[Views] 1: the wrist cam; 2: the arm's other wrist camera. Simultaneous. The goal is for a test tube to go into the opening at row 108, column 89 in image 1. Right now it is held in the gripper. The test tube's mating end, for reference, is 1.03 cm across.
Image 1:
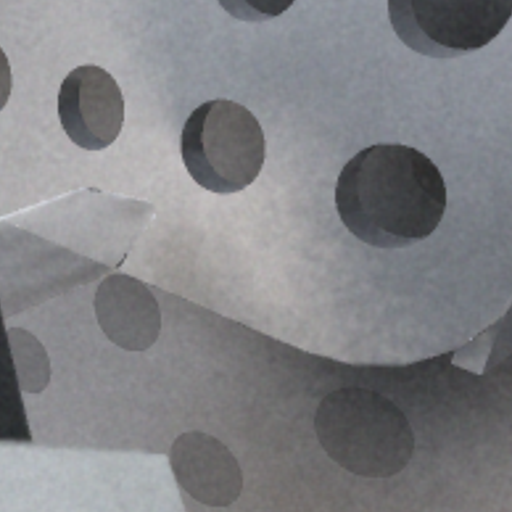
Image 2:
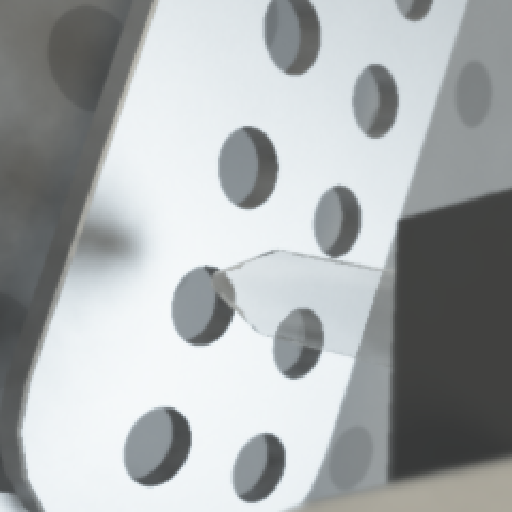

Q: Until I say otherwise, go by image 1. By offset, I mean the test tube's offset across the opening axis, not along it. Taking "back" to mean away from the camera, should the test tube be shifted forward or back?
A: back
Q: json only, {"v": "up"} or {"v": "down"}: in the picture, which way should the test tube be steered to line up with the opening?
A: {"v": "up"}
